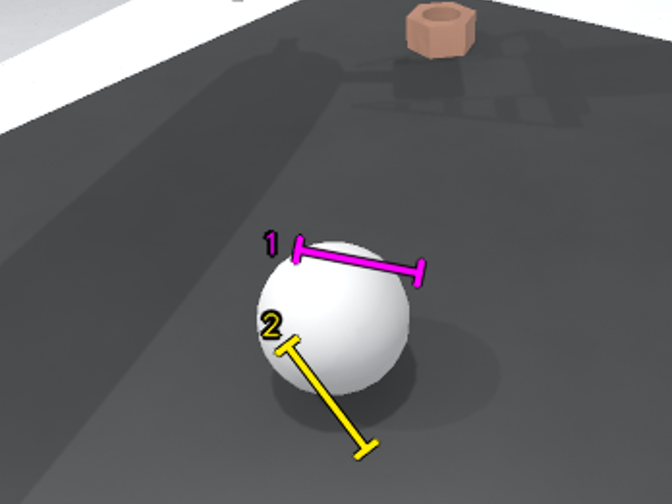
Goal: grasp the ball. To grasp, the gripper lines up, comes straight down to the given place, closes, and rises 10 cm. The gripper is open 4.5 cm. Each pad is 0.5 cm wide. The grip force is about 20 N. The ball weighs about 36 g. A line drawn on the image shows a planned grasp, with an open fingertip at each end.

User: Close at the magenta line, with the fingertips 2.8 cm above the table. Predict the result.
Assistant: A finger catches its edge, and pushes it aside.
